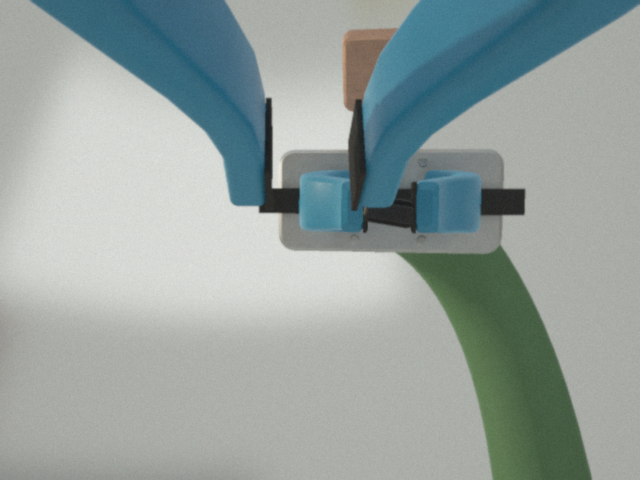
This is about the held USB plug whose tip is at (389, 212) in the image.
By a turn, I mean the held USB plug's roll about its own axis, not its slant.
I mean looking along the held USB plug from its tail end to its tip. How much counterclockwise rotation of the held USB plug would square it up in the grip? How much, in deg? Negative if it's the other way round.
-9

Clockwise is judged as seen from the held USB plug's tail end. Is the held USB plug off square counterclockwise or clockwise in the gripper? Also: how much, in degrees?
Counterclockwise, 9°
